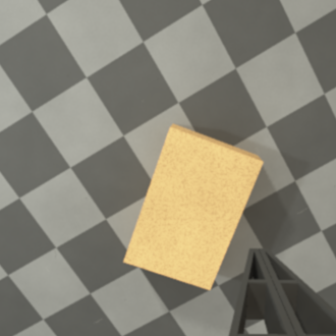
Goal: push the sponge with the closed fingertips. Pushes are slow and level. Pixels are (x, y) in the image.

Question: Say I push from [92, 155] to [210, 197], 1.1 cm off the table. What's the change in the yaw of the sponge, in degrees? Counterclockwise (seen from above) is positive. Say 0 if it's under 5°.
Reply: -25
